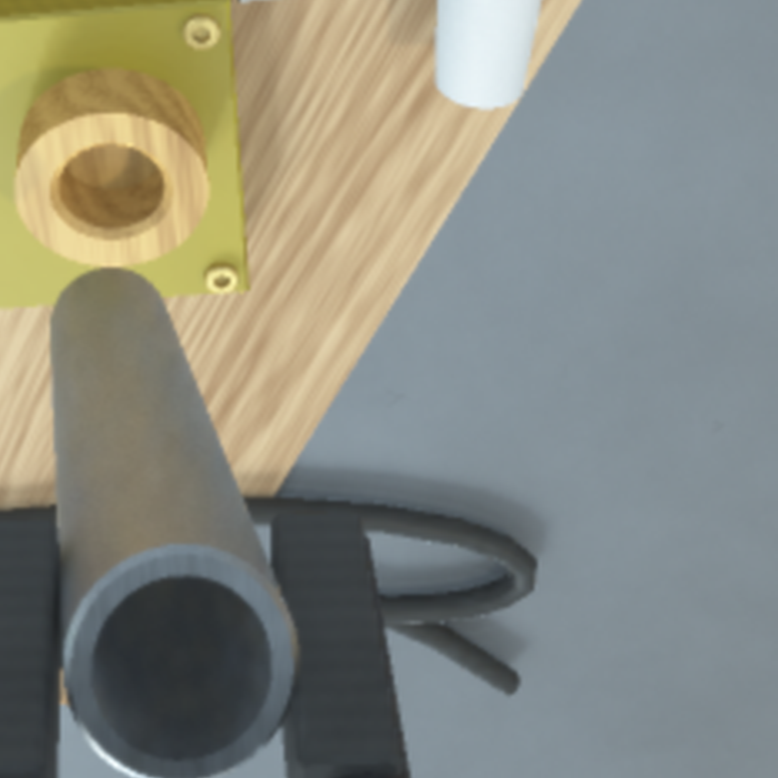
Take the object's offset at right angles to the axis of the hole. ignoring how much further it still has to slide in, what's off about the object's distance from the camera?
it's too close
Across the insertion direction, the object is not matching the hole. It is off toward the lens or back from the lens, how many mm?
Toward the lens, 3.4 mm.
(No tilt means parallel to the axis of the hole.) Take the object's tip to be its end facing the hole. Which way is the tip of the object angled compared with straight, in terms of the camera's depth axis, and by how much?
Away from the camera, 31°
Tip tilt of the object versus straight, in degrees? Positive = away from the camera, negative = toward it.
+31°
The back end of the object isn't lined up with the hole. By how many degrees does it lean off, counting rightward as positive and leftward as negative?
+3°
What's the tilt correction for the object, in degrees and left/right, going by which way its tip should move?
3° right
